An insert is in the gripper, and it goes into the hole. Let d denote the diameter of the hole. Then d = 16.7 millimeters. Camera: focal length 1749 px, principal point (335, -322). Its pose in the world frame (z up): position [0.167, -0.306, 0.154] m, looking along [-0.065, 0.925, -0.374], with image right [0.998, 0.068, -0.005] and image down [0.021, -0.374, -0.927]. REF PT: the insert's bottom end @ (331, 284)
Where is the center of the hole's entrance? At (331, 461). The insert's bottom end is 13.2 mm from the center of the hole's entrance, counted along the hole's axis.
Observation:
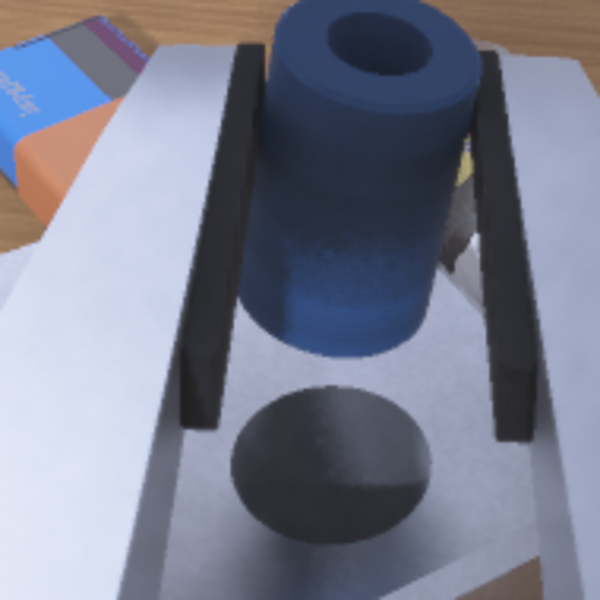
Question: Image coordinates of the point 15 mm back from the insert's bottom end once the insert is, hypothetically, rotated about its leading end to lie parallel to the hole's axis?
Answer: (330, 134)

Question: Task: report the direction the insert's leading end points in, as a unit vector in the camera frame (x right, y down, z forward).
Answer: [-0.16, 0.91, 0.38]

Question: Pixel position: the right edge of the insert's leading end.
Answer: (428, 295)

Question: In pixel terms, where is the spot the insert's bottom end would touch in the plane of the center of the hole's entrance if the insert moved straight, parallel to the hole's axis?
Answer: (332, 406)

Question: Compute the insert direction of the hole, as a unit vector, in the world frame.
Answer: [0.00, 0.00, -1.00]

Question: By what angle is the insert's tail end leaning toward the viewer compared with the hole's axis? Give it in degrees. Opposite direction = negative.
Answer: 0.7

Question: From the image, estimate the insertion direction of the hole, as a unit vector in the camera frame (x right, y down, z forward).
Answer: [0.00, 0.93, 0.37]

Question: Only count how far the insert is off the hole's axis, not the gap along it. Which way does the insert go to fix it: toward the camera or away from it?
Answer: Toward the camera, 5.9 mm.

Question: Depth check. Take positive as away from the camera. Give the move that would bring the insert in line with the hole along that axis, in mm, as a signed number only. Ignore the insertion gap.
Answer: -5.9

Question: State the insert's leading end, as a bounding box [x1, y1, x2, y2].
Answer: [233, 217, 428, 358]

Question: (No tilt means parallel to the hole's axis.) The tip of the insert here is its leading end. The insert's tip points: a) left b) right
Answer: a

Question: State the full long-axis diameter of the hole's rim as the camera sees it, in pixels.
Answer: 201

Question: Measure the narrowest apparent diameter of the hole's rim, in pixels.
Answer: 158

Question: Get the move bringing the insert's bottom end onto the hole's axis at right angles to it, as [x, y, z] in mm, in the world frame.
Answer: [0.3, -5.9, 0.0]

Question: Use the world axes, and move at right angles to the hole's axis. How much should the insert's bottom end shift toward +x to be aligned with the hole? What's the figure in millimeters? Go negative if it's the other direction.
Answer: 0.3

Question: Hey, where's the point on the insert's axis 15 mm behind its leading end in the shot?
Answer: (360, 137)

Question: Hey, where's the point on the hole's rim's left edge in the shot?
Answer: (230, 462)

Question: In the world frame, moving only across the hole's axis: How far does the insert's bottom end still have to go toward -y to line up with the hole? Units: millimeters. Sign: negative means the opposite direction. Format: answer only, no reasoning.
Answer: 5.9

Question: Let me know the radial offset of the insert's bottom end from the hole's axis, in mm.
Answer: 5.9
